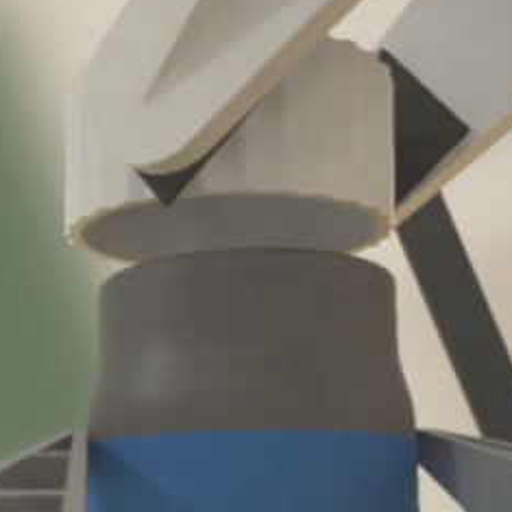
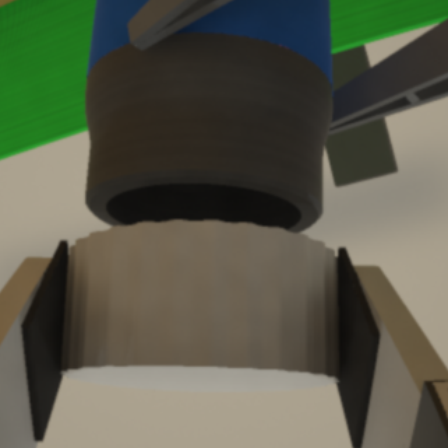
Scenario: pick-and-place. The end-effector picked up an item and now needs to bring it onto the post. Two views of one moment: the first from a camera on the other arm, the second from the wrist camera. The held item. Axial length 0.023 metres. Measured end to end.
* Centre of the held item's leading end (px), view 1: (227, 236)
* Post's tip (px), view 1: (244, 285)
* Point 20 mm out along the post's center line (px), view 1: (241, 160)
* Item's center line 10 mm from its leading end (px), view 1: (226, 174)
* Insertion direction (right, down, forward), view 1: [0.00, 0.99, -0.12]
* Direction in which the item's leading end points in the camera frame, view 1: [-0.01, 1.00, -0.08]
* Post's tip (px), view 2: (203, 215)
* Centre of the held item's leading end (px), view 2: (202, 260)
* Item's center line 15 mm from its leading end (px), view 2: (200, 339)
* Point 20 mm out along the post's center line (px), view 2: (198, 320)
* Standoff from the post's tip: 8.2 mm
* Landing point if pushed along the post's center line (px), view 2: (204, 219)
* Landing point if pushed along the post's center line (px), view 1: (228, 287)
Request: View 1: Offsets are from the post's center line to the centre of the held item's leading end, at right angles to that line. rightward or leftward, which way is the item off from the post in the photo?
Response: leftward
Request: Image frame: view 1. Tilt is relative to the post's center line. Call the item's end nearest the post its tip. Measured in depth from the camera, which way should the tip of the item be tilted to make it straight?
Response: Toward the camera
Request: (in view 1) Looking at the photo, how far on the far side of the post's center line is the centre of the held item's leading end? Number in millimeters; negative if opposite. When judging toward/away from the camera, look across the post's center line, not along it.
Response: 1.1
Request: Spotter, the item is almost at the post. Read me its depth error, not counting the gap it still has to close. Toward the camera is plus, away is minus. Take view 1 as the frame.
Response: -1.1 mm
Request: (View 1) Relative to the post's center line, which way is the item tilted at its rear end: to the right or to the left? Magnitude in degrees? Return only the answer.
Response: Right, 0.9°
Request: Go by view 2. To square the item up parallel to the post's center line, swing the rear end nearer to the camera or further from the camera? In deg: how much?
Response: Further, 1.7°
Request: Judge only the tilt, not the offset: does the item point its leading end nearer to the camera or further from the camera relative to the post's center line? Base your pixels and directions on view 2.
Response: Further
